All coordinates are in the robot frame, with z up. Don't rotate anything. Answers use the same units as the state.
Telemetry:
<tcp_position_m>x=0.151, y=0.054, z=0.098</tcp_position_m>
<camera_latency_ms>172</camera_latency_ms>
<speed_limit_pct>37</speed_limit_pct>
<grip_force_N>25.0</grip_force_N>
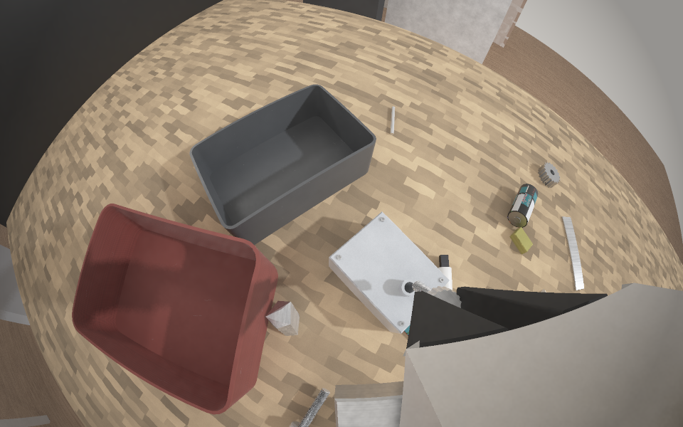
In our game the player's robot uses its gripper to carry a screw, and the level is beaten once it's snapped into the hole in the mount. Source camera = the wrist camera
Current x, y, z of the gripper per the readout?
x=0.151, y=0.054, z=0.098
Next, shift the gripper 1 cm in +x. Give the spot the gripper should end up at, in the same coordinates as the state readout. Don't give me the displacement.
x=0.161, y=0.054, z=0.098
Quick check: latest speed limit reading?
37%
